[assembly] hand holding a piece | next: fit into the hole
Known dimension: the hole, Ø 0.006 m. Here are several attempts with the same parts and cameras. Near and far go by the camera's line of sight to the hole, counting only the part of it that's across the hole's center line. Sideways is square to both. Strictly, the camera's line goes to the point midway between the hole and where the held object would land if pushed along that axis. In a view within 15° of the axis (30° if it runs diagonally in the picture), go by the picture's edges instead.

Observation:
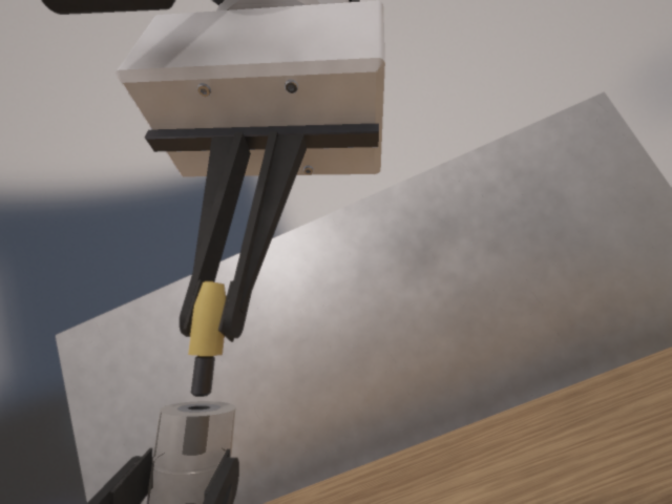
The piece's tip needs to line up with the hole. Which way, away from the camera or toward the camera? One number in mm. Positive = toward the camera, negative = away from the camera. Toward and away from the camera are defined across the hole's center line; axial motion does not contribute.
0.0

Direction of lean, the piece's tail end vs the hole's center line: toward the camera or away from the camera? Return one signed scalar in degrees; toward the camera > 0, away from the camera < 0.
0

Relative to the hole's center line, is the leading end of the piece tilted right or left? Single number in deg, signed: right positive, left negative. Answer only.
0

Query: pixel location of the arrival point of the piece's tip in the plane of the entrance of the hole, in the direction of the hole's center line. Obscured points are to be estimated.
(199, 407)

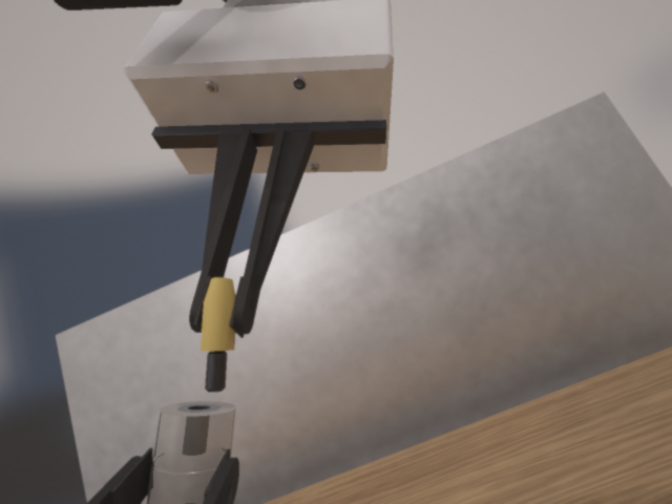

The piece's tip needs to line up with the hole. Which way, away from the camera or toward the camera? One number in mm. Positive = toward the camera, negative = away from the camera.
-1.8

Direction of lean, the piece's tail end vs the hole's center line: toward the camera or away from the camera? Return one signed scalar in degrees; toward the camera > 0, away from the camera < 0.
-1

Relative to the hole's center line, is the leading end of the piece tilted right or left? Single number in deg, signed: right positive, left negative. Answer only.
3

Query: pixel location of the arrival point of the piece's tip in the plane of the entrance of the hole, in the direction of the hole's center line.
(213, 408)

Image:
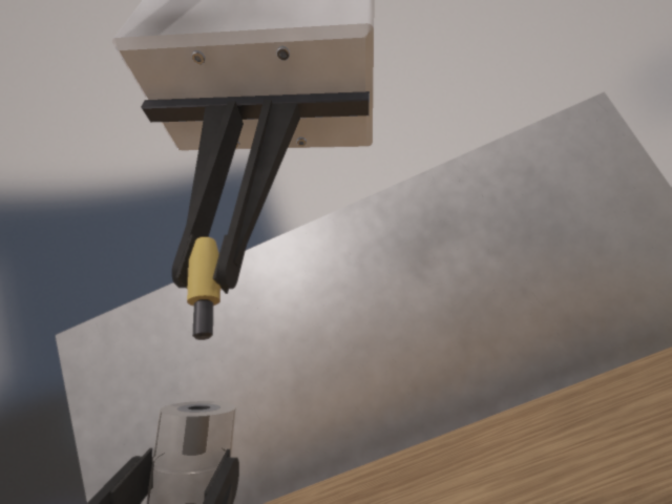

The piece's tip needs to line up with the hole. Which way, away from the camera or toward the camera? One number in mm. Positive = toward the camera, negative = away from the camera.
-3.3

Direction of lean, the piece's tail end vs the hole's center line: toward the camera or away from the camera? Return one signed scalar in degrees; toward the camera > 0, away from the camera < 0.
-18

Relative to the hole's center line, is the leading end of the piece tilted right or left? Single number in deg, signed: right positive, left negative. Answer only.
5

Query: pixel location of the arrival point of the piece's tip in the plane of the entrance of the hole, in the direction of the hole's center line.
(194, 410)

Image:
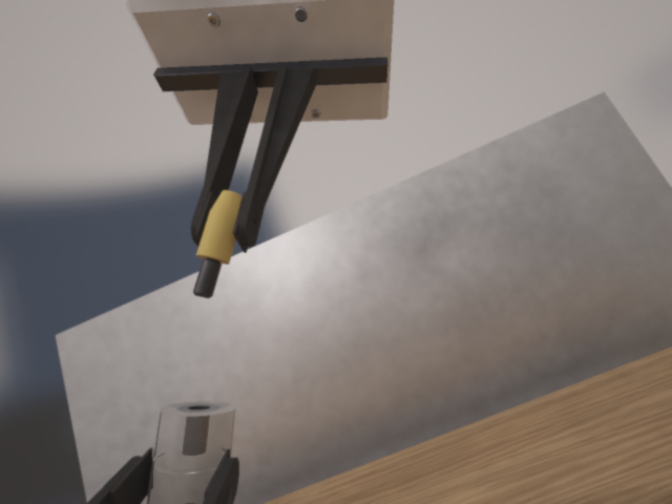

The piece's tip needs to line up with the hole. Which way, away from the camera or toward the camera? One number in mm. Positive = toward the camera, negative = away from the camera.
-5.5

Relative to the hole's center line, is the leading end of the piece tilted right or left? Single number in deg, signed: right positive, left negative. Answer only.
-9

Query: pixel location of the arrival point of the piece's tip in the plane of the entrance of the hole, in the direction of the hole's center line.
(187, 412)

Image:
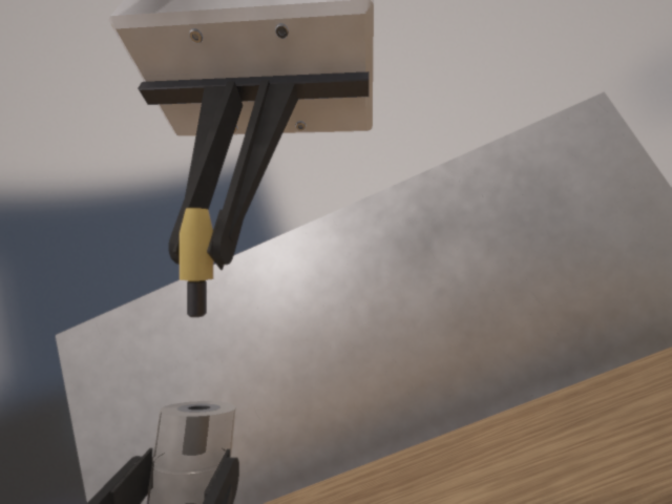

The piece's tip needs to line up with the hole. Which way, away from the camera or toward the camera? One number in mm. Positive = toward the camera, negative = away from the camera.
1.9

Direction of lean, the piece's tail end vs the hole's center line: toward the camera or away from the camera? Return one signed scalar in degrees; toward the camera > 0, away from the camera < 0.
13

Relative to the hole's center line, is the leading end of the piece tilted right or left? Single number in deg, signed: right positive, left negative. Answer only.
6

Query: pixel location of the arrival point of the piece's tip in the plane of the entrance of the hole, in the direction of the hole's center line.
(185, 407)

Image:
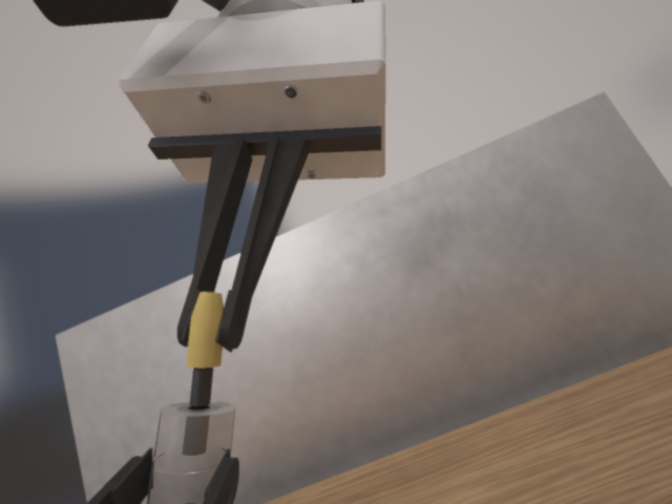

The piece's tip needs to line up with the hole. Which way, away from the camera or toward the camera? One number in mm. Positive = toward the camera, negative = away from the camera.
0.2

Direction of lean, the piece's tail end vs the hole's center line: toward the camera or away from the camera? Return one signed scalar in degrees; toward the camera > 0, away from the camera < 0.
2

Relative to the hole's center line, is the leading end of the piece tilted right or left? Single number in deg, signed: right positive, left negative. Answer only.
1

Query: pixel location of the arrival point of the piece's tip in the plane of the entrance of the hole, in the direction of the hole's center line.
(199, 407)
